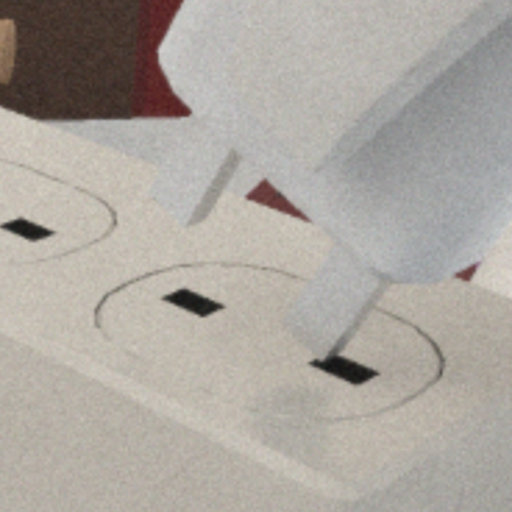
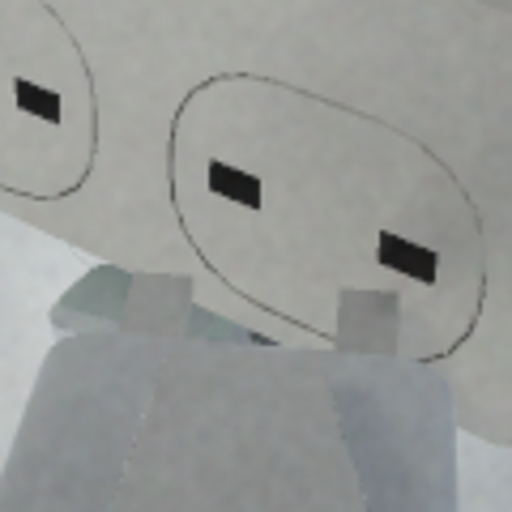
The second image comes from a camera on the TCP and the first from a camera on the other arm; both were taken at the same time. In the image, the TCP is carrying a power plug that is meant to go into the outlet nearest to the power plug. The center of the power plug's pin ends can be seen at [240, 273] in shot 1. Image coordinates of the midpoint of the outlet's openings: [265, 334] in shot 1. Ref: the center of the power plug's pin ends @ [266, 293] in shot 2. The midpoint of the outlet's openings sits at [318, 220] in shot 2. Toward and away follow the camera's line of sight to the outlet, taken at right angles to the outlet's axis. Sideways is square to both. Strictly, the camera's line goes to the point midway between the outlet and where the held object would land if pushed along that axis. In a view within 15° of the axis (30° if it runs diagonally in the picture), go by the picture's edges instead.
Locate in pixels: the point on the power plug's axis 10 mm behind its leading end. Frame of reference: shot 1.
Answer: [281, 208]
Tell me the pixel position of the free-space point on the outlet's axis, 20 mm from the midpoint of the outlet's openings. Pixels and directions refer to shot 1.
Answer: [283, 173]
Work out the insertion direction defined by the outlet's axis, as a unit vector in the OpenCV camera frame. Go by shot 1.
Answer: [-0.03, 0.90, 0.42]
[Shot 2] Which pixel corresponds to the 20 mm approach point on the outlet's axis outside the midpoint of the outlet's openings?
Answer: [220, 330]
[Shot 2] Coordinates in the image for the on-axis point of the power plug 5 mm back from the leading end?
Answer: [261, 325]
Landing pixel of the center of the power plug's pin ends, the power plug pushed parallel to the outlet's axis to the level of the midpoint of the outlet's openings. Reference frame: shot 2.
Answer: [306, 247]
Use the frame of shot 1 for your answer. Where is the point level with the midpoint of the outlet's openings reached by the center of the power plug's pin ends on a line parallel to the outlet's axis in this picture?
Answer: [233, 342]
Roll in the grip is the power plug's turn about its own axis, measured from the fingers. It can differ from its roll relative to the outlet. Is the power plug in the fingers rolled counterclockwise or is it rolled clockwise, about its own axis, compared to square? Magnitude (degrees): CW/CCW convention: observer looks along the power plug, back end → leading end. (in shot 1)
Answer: 0 deg
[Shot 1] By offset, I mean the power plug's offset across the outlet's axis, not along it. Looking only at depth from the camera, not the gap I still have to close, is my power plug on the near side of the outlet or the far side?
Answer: It's on the near side.
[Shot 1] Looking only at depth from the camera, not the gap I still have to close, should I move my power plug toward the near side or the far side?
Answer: Toward the far side.
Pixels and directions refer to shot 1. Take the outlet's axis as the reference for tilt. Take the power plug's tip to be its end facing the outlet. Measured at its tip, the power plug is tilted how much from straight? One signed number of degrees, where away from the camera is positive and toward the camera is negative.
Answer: +13°
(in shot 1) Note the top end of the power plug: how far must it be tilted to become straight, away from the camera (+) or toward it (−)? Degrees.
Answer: 13°
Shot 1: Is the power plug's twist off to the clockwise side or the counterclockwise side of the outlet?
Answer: counterclockwise
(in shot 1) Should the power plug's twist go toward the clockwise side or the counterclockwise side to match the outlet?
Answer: clockwise
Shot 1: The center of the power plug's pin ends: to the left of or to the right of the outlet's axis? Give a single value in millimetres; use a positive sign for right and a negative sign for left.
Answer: -3.5
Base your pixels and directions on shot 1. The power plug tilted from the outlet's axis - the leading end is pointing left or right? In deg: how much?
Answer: 22 deg left
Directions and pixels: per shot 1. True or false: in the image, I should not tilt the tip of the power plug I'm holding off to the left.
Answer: True
